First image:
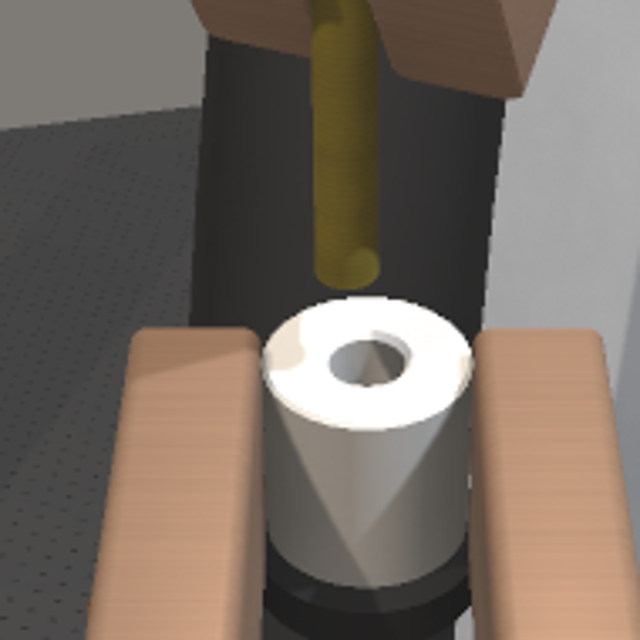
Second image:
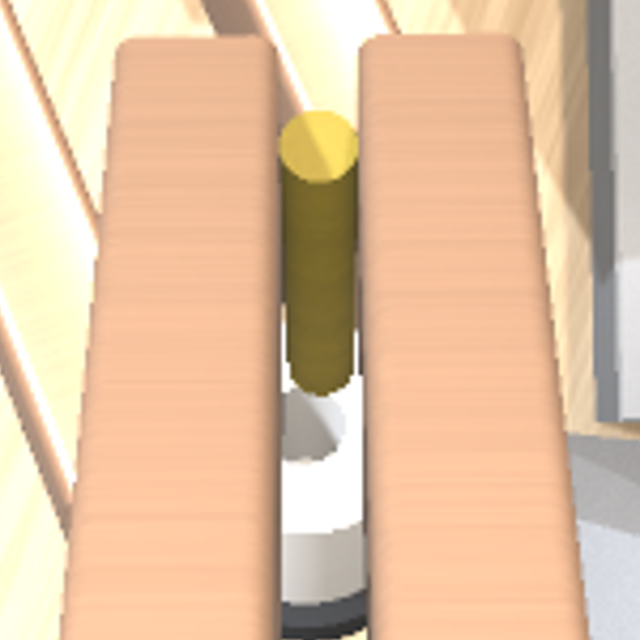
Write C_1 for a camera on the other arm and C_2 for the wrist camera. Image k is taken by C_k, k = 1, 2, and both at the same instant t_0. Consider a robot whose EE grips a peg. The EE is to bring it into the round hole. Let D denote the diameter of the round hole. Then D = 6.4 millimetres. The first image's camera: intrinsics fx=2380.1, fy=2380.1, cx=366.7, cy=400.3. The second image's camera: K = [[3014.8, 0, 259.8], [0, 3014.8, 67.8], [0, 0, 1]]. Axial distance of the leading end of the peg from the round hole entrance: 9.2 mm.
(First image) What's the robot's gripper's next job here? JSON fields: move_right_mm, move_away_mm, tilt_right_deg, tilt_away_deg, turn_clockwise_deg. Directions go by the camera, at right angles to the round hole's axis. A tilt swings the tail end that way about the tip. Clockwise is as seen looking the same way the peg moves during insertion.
{"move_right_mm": 1.6, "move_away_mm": 0.5, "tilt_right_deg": 0, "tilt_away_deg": 0, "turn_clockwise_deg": 0}
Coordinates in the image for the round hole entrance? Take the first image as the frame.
(367, 357)
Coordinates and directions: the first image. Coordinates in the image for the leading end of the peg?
(346, 271)
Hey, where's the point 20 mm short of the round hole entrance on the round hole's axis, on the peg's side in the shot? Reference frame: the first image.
(367, 154)
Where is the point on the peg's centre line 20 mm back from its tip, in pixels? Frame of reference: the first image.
(345, 54)
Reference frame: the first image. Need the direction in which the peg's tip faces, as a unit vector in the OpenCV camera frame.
[0.00, 0.78, 0.63]
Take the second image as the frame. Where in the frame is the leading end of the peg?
(321, 364)
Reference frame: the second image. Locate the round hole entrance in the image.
(304, 422)
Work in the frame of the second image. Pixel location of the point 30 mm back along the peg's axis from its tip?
(319, 192)
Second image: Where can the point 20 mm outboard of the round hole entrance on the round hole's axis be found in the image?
(302, 321)
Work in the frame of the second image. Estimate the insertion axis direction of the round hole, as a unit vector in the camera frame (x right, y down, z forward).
[0.02, 0.46, 0.89]
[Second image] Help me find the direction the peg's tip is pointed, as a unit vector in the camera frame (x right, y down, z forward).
[0.02, 0.46, 0.89]
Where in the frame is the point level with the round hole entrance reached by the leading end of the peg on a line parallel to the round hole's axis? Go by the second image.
(321, 409)
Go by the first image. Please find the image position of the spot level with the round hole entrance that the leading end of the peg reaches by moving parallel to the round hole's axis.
(347, 361)
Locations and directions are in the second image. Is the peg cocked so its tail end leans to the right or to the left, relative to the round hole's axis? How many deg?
0°
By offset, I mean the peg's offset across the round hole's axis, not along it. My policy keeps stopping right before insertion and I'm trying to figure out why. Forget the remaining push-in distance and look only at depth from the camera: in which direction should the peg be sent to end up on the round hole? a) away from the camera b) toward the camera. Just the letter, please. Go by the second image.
b
